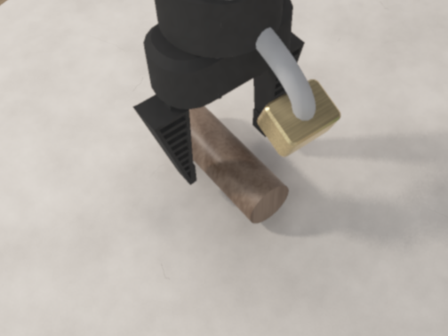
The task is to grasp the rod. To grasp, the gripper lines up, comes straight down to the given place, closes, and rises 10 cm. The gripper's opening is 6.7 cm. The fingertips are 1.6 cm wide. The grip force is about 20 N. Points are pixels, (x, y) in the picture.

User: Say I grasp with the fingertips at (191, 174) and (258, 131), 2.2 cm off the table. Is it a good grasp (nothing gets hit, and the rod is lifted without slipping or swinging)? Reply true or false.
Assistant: true
